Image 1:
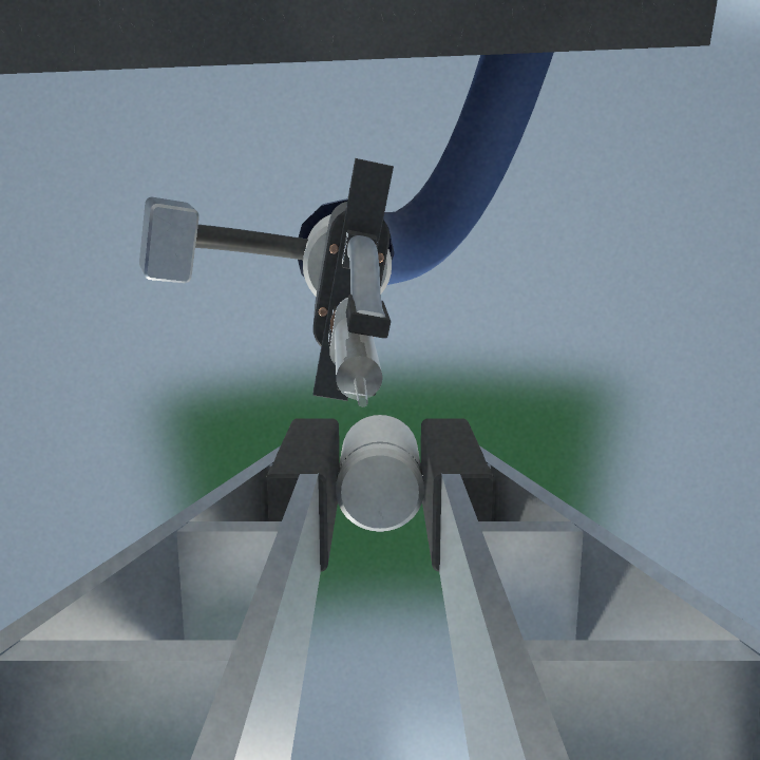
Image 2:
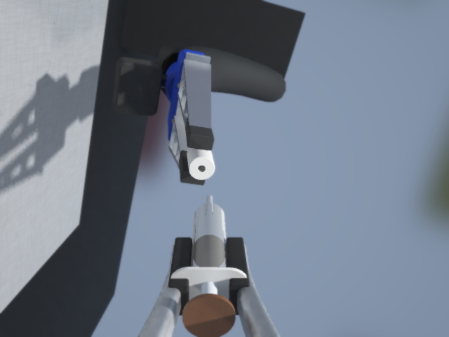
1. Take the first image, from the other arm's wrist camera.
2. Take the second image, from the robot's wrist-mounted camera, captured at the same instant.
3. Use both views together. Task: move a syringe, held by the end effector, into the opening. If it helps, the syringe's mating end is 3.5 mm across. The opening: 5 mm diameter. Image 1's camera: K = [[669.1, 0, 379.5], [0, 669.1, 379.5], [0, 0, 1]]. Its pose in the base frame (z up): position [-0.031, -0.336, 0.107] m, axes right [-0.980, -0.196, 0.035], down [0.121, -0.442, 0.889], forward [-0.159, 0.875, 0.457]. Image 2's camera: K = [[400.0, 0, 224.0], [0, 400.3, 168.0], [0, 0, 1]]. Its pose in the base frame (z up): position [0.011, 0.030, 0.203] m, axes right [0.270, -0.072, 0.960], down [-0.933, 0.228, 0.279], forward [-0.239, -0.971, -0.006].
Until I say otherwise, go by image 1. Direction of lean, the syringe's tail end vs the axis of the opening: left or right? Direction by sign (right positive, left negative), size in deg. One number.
-4.6
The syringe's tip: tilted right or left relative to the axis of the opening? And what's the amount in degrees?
Right, 4.6°
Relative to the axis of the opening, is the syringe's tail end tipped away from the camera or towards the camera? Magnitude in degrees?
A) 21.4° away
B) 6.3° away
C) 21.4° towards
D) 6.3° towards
D
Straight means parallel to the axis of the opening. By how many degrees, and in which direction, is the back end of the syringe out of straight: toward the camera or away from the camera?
6.3°, toward the camera
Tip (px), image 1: (362, 402)
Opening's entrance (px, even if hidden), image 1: (379, 450)
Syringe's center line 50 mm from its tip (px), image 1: (355, 351)
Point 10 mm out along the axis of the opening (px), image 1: (379, 437)
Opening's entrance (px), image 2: (201, 168)
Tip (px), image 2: (209, 197)
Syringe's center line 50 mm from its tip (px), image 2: (209, 249)
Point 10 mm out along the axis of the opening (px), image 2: (202, 176)
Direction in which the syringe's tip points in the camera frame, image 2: [-0.03, -0.37, 0.93]
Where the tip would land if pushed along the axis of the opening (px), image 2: (203, 161)
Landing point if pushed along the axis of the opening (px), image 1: (358, 450)
